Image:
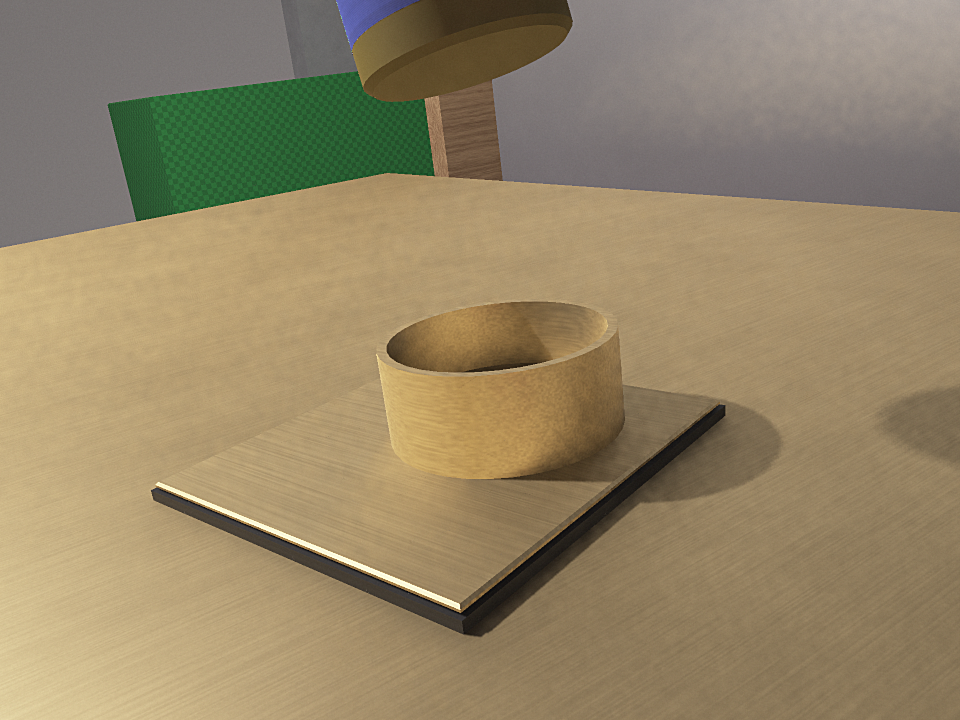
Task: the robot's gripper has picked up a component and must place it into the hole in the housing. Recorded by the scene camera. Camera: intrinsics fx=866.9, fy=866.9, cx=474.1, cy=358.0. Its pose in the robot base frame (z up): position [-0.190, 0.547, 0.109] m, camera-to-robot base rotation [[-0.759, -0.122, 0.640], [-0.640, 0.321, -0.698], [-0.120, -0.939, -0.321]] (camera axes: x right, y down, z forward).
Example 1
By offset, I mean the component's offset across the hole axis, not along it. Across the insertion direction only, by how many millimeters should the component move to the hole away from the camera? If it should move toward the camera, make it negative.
-3 mm
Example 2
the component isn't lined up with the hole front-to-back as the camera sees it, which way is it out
back, away from the camera
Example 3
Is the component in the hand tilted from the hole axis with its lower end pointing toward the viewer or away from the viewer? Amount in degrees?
toward, 13°
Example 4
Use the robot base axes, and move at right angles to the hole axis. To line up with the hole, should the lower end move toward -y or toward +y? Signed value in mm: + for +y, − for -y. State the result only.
3
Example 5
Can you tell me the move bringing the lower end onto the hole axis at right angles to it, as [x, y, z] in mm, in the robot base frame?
[-0.8, 3.1, 0.0]
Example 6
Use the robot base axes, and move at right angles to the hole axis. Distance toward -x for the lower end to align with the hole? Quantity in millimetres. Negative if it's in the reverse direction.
1
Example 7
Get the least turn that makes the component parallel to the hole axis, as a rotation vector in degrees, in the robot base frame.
[-3, -16, 0]
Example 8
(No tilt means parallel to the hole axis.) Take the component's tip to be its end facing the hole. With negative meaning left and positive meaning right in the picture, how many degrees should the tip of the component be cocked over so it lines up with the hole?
-10°
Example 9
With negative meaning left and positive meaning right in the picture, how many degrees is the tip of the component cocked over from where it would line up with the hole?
10°
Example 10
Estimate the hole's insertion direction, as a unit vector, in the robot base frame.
[0.00, 0.00, -1.00]
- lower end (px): (469, 66)
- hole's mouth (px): (496, 333)
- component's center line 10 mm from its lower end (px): (458, 28)
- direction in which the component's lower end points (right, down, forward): [0.29, 0.95, 0.10]
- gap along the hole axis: 73 mm
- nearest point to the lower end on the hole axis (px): (464, 66)
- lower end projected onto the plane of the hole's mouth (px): (500, 329)
